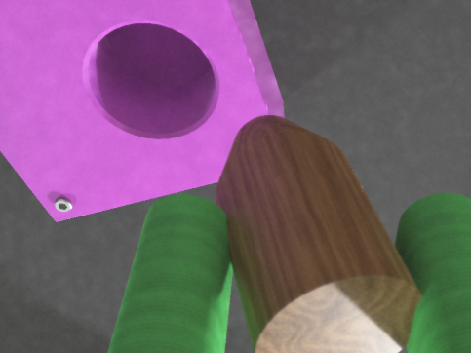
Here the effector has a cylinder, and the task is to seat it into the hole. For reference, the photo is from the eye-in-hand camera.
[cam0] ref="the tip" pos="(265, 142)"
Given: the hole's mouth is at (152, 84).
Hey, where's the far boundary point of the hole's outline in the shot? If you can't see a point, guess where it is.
(150, 135)
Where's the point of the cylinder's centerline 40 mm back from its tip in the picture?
(326, 297)
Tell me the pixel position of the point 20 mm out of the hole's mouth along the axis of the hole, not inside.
(138, 139)
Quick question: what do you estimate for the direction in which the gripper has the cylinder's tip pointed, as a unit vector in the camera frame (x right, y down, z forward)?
[-0.27, -0.65, 0.71]
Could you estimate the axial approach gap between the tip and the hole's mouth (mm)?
16.2 mm
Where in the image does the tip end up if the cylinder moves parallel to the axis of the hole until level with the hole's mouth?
(264, 98)
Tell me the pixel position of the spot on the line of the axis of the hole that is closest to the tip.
(141, 128)
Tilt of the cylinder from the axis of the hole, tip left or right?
left
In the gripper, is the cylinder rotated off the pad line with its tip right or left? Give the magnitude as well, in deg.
left, 15 deg
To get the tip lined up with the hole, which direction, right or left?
left
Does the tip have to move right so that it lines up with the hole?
no
